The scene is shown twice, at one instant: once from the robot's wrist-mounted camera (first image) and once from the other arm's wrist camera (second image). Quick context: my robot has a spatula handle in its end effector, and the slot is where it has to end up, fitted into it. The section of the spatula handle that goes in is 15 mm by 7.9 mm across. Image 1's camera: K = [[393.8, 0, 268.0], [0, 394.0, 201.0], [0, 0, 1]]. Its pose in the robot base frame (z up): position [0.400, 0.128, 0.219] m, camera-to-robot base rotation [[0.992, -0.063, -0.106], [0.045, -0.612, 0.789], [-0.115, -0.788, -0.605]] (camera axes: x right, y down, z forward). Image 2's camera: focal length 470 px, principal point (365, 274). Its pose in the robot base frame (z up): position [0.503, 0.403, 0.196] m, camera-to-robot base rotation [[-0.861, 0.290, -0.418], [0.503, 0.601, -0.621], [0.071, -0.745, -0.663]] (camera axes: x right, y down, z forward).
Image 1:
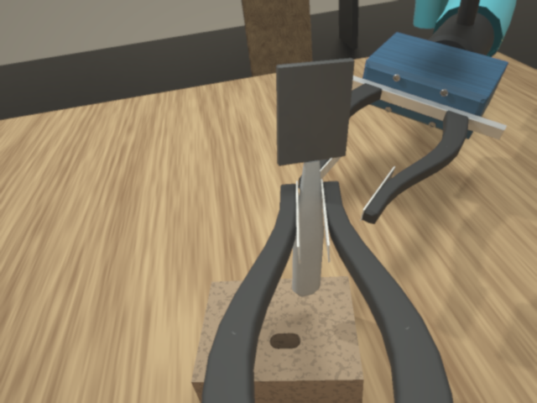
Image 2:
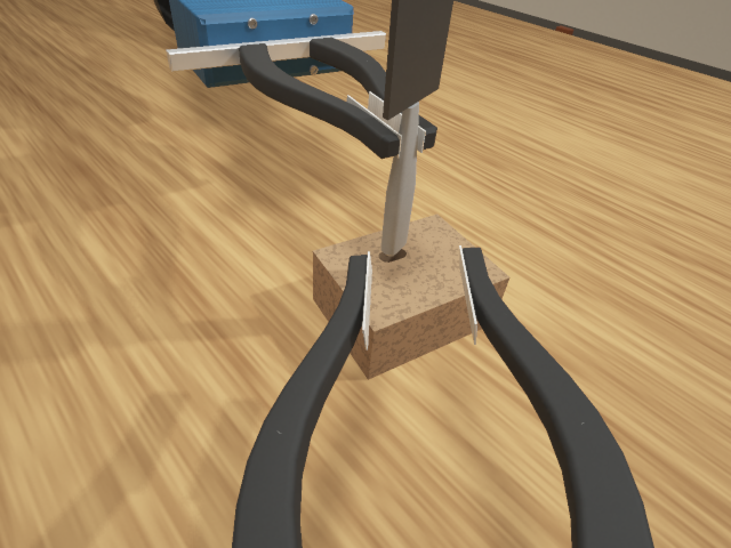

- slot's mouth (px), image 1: (285, 340)
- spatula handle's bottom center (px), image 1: (306, 292)
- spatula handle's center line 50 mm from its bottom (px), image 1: (309, 212)
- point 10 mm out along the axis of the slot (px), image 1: (283, 329)
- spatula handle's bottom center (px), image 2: (393, 250)
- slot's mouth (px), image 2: (392, 254)
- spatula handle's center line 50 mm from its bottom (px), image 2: (404, 164)
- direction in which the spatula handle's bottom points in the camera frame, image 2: [-0.04, 0.65, 0.76]
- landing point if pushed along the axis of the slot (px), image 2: (389, 279)
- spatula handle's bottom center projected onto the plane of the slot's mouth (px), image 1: (307, 314)
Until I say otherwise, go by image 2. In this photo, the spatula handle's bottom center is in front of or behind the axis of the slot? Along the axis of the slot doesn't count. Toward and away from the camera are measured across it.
in front
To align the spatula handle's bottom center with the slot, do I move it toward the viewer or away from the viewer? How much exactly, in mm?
away, 20.1 mm
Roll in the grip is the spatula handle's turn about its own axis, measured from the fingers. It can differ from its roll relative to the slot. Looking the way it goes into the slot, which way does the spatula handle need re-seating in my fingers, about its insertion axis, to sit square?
Clockwise
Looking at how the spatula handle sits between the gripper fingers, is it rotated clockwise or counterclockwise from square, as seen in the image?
Counterclockwise
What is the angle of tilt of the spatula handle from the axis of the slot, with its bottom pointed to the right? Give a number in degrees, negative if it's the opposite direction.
1
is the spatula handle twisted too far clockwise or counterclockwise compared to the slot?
counterclockwise
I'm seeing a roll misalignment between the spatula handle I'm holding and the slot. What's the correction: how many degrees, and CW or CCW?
19° CW
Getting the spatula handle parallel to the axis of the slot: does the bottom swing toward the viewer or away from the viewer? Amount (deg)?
toward, 8°
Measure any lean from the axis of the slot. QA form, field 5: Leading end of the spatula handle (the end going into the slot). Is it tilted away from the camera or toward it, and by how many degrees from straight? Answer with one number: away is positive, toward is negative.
8°
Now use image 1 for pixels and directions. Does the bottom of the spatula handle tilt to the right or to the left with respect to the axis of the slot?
left
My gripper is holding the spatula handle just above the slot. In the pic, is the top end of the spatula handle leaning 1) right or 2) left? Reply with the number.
1
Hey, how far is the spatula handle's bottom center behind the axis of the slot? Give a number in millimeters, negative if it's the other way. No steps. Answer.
14.6
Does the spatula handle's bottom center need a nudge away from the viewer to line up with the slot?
no
